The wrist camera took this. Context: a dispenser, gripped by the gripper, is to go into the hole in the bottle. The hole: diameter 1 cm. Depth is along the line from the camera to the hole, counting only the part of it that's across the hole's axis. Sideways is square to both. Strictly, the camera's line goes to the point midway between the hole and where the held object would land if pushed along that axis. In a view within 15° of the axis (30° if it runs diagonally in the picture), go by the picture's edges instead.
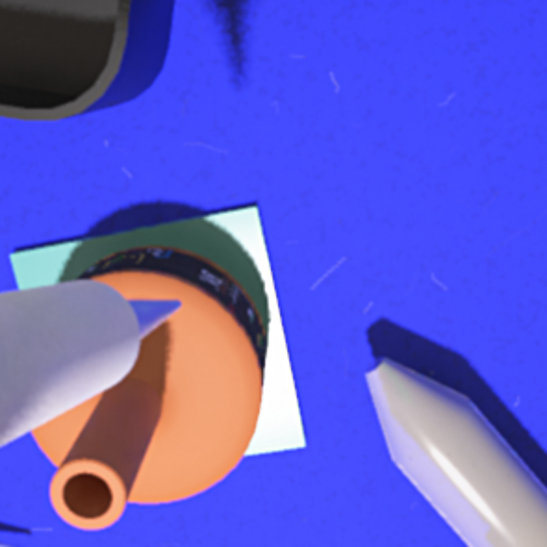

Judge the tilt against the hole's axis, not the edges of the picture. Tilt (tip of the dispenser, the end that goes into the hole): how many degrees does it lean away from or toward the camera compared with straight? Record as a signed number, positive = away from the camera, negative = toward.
7.4°
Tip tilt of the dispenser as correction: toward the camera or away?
As correction, the tip should be tilted 7.4° toward the camera.
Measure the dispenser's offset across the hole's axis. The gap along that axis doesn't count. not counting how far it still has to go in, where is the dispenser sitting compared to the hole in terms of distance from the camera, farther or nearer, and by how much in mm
nearer, 44.6 mm
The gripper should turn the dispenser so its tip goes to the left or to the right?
So the tip goes to the left.
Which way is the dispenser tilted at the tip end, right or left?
Right
